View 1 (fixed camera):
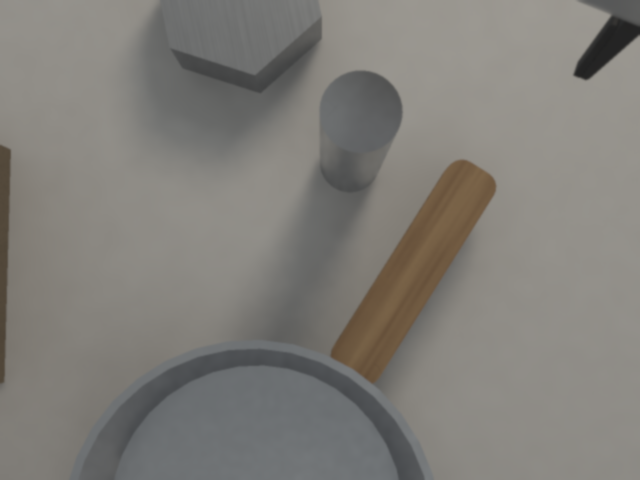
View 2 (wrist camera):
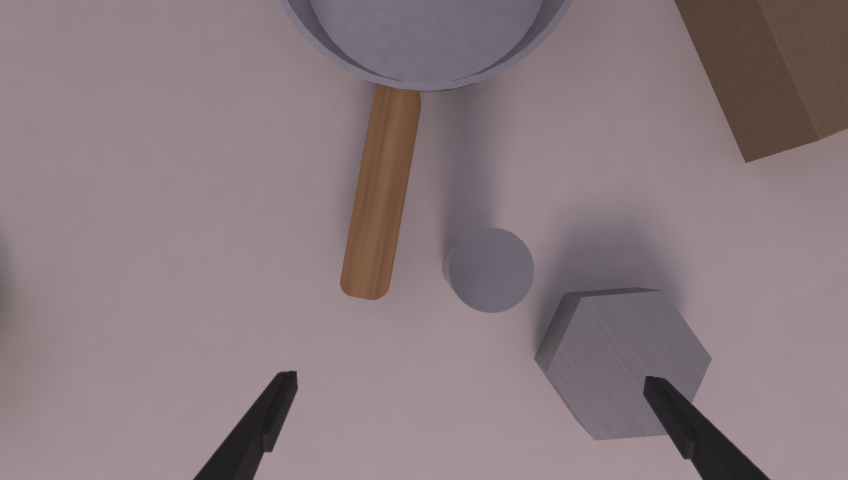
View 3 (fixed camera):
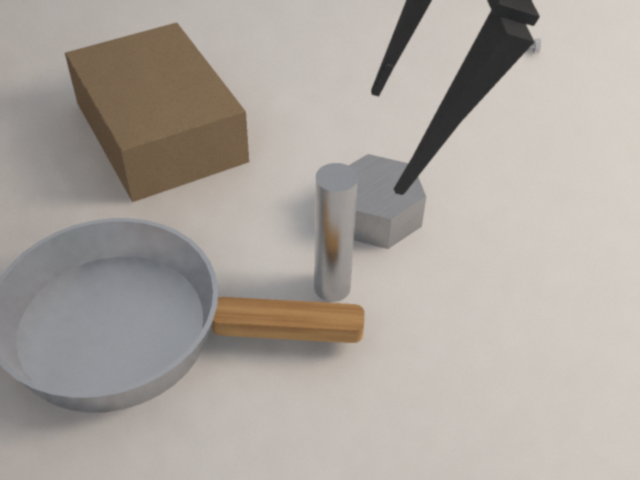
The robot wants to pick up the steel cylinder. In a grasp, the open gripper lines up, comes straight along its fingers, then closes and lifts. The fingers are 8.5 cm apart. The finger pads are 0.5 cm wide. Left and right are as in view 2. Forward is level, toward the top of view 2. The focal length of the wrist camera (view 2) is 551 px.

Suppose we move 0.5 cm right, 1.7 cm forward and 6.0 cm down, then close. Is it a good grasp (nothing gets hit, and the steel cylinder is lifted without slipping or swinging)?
No

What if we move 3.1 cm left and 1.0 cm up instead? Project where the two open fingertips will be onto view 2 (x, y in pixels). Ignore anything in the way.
(151, 388) and (522, 393)

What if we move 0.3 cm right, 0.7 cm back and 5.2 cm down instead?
(344, 368) and (594, 372)

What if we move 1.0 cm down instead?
(306, 372) and (628, 377)

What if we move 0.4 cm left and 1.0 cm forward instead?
(282, 336) and (627, 341)

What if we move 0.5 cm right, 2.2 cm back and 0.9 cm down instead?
(325, 457) and (651, 463)
